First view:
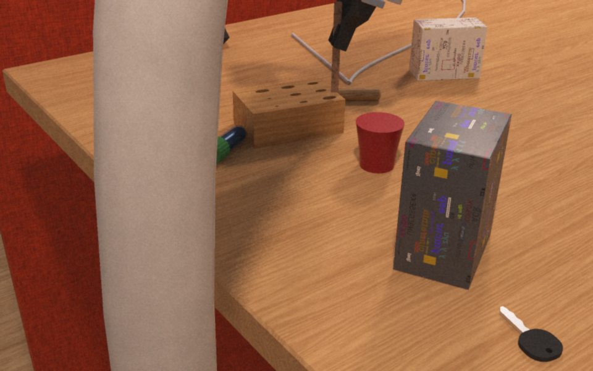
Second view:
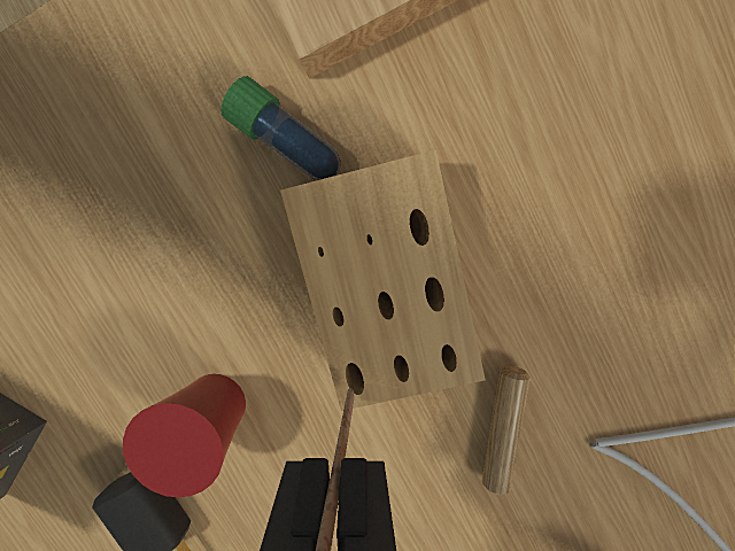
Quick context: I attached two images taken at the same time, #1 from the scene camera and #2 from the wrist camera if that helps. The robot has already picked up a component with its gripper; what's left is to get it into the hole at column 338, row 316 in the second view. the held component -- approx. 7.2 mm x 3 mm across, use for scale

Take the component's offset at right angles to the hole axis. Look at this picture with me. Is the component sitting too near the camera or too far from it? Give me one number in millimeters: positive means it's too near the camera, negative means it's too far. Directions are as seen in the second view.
-27 mm
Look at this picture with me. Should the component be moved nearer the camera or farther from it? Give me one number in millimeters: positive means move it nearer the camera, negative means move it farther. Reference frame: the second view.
+27 mm
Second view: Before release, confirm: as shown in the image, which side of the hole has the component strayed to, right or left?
Right
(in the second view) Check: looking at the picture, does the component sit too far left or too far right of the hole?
Too far right
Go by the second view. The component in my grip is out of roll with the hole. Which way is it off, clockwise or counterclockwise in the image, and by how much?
Clockwise, by 14°.
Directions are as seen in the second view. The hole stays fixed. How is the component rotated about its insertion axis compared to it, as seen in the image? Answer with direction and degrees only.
clockwise 14 degrees
